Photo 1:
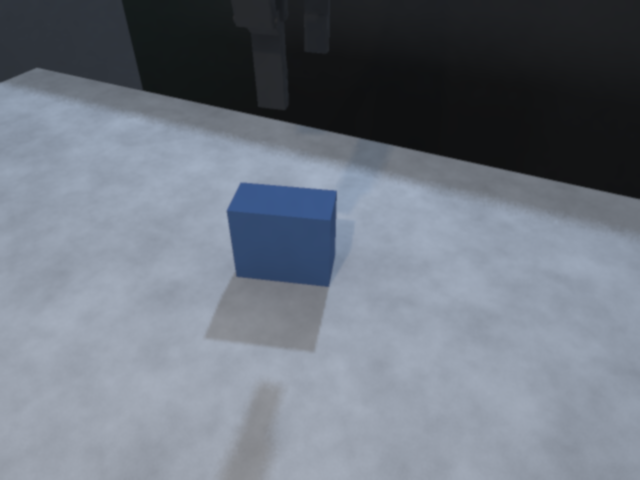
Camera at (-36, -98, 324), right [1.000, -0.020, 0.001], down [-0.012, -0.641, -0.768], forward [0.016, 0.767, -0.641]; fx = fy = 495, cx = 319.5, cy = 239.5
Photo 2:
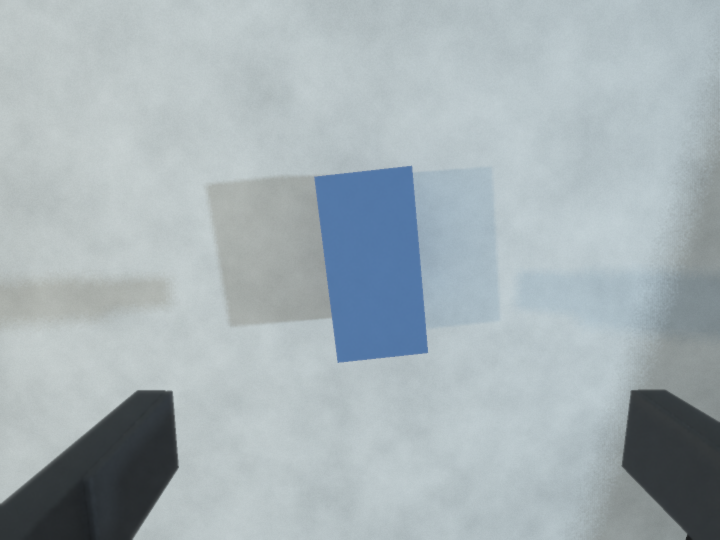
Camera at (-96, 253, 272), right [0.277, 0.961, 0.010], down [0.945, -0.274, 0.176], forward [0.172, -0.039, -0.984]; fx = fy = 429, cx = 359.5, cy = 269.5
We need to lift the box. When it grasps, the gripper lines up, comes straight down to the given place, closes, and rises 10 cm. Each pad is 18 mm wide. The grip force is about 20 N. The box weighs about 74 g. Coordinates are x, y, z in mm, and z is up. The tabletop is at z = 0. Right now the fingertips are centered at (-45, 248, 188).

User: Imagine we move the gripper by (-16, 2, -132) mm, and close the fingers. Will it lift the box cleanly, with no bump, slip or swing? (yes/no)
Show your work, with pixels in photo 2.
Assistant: Open fingertips: (276, 259) and (464, 260)
Their height above the table: 56 mm
Way in: clear.
The fingers overlap it by 22 mm from their tips.
Width at the pads: 45 mm
Once gripped, the pads press on it about 5° from head-on.
Weight: about 74 g
Center of mass: (370, 256), 1 mm horizontally from the middle of where it's gripped
The pads can hold that.
Answer: yes

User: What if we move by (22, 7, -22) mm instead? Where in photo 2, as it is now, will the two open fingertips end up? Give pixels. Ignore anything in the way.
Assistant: (261, 448) and (612, 448)

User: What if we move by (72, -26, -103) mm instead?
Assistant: (265, 459) and (464, 459)

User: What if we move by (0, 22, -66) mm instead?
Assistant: (308, 315) and (572, 315)

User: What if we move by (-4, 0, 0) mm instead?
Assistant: (169, 411) and (621, 410)

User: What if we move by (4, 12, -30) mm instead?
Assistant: (265, 374) and (604, 374)

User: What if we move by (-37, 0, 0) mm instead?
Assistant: (111, 265) and (593, 266)

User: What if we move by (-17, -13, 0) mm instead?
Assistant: (87, 373) and (549, 372)

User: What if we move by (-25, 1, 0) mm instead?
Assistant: (136, 319) and (607, 319)
